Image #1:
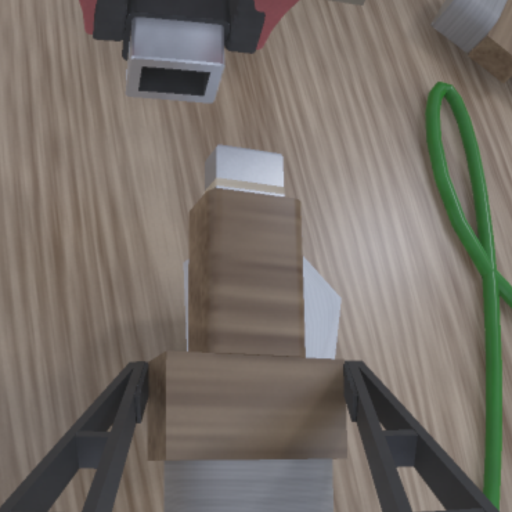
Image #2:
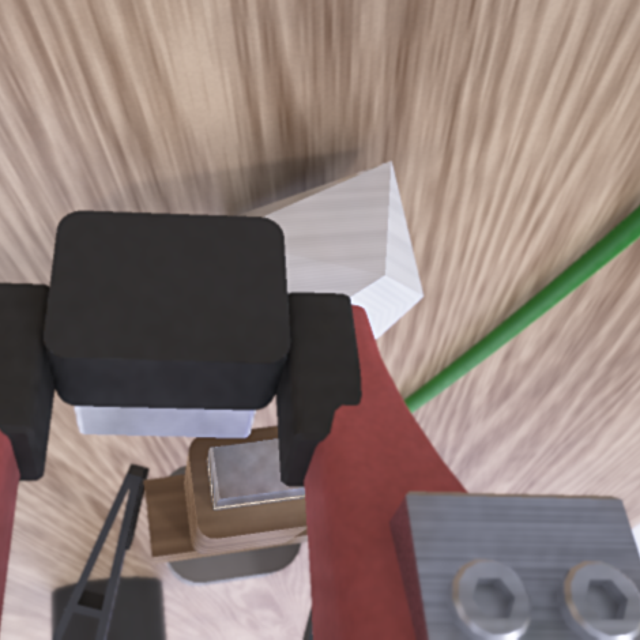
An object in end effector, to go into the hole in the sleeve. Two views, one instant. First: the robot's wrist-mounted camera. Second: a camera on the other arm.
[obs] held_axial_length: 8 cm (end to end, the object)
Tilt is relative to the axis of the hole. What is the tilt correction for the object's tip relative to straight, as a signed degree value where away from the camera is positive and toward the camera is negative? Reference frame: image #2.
+9°
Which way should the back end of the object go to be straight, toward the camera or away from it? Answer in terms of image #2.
Toward the camera, by 9°.
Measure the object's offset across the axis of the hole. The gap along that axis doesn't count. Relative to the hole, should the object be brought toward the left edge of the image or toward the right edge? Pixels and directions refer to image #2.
It should be brought toward the left edge.
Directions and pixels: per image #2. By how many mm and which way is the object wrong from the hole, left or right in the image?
14.6 mm right
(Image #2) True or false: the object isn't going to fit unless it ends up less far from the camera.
False
